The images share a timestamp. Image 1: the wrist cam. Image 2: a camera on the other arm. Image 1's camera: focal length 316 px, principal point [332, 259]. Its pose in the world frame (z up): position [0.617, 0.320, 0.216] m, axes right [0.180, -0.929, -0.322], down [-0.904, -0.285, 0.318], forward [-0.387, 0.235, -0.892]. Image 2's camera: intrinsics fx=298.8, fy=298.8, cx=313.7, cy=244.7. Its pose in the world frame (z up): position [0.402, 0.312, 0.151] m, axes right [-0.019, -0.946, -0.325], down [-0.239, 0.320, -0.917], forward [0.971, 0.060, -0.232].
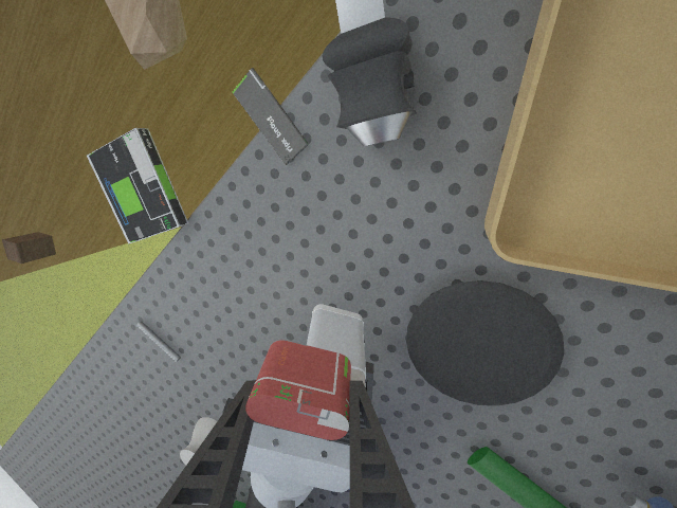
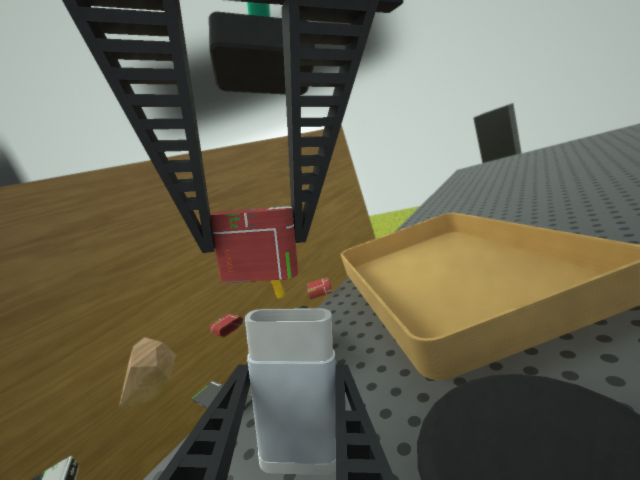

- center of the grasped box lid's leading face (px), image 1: [310, 358]
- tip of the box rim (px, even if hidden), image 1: [332, 395]
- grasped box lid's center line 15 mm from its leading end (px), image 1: [304, 385]
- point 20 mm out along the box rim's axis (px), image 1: [330, 434]
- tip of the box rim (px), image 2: [288, 315]
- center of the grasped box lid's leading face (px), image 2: [259, 276]
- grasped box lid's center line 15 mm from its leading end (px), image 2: [255, 243]
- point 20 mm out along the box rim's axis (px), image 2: [284, 263]
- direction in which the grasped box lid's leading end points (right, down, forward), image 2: [0.08, 0.97, 0.24]
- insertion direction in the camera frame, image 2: [0.05, 0.97, 0.24]
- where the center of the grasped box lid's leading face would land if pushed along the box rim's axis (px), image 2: [261, 290]
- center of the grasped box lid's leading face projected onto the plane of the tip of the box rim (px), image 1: [311, 347]
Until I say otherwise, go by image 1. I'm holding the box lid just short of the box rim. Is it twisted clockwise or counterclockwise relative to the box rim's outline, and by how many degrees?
Counterclockwise, 2 degrees.
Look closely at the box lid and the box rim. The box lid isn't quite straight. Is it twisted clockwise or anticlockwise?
anticlockwise
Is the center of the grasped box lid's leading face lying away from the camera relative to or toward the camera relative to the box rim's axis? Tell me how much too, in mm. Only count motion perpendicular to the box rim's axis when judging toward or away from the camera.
25.9 mm toward
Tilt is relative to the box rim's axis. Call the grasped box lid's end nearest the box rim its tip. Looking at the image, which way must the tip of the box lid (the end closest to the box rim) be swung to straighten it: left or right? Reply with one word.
left
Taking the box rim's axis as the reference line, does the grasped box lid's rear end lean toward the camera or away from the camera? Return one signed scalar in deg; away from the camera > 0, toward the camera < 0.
0
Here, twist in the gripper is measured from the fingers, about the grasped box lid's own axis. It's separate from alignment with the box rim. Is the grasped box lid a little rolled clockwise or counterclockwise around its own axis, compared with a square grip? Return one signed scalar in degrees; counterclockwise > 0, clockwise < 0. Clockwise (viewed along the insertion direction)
-16
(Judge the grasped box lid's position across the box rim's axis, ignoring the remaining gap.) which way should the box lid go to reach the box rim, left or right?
right
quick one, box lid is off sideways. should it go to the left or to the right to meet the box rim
to the right
